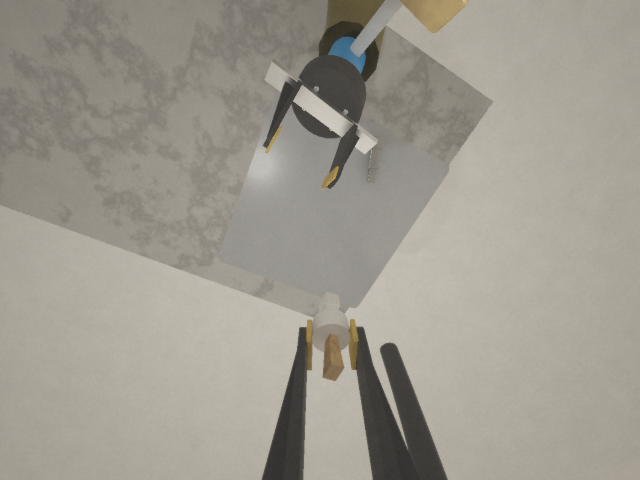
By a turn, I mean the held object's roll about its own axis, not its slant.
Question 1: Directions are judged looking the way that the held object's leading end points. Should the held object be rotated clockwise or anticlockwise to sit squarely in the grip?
Anticlockwise
